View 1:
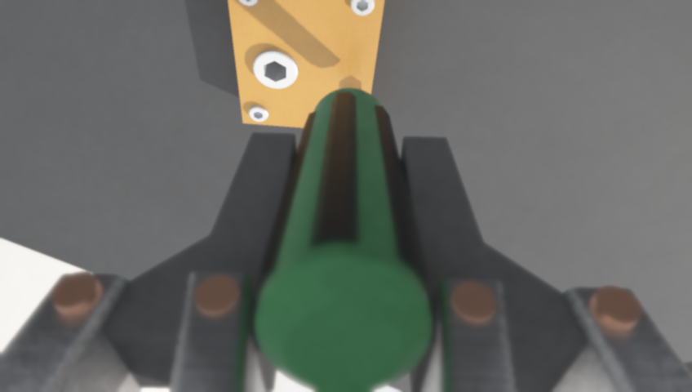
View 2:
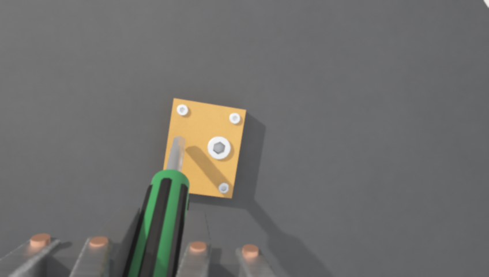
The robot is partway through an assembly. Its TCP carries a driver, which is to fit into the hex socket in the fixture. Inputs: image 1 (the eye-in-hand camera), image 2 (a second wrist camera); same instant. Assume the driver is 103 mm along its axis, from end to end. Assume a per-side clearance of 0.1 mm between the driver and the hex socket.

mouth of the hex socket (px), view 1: (275, 71)
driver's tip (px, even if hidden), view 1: (350, 87)
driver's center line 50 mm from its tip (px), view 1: (348, 147)
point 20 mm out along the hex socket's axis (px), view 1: (265, 119)
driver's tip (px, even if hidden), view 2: (179, 140)
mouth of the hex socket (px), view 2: (219, 148)
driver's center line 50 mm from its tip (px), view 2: (166, 205)
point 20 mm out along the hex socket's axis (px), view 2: (221, 153)
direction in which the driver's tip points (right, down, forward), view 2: [-0.06, -0.51, 0.86]
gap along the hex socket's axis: 2.9 mm
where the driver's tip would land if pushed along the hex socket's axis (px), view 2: (179, 140)
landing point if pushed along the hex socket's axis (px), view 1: (350, 80)
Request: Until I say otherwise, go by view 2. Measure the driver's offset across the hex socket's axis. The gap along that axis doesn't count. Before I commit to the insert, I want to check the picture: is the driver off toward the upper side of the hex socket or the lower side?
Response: It's off toward the upper side in the picture.
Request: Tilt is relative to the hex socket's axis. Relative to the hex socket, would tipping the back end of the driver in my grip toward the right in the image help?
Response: Yes
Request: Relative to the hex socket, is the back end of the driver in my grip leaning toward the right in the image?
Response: No
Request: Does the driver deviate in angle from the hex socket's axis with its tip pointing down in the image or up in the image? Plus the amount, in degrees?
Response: up, 25.3 degrees
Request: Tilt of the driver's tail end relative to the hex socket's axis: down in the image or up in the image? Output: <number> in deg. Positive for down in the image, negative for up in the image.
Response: 25.3
